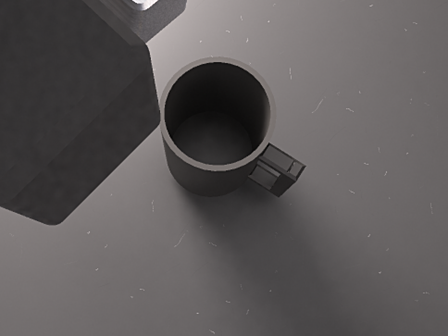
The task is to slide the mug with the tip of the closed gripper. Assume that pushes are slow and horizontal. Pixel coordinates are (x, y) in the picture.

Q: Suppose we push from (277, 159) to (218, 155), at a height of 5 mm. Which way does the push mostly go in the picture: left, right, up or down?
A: left

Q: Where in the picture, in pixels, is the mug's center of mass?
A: (220, 142)

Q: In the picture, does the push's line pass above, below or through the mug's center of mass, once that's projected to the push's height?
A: Through it

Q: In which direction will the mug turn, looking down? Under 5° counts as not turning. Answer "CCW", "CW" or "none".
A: none
